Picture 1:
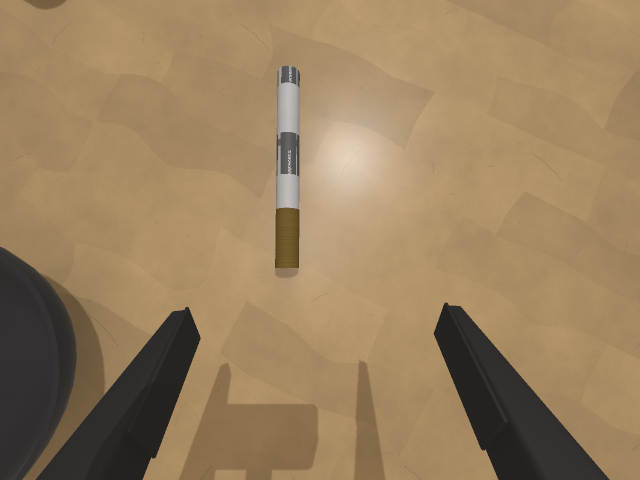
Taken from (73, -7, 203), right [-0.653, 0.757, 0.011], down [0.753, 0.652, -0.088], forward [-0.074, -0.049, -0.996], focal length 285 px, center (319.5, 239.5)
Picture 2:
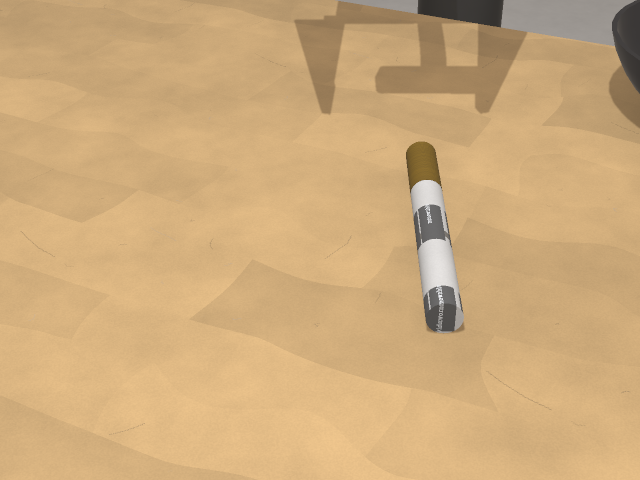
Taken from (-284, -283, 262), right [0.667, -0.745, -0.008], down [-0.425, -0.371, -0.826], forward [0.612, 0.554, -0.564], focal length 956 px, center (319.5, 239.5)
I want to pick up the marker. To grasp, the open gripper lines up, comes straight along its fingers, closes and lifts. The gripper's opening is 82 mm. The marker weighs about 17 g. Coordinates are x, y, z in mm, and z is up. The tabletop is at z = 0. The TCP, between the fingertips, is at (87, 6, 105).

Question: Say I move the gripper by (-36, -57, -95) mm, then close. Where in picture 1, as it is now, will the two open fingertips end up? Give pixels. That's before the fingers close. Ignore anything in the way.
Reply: (228, 198) and (348, 197)

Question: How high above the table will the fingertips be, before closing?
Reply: 10 mm

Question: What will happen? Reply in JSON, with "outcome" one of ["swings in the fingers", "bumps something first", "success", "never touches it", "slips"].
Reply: {"outcome": "success"}

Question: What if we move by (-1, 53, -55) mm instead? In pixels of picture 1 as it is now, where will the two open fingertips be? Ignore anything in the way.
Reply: (316, 367) and (473, 364)

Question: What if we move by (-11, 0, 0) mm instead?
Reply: (218, 297) and (459, 292)

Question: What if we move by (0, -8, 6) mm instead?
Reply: (168, 309) and (427, 305)

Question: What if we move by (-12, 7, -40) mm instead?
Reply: (259, 296) and (429, 293)

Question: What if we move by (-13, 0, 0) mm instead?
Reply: (222, 292) and (462, 288)

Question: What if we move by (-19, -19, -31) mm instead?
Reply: (223, 248) and (404, 245)
